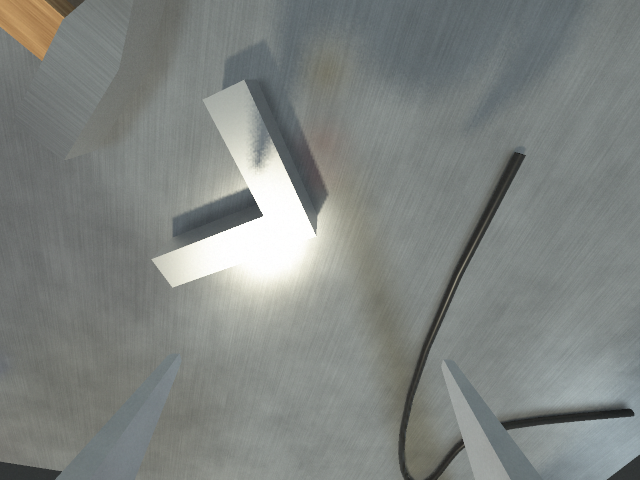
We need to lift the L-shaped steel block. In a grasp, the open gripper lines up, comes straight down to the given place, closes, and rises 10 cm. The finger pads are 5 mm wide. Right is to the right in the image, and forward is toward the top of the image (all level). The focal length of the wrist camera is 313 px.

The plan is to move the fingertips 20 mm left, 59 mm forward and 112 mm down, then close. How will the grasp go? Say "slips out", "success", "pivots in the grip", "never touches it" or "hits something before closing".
pivots in the grip

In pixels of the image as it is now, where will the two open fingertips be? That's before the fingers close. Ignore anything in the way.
(203, 143) and (365, 145)

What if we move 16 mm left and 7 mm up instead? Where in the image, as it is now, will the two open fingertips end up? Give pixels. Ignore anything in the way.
(129, 372) and (404, 378)
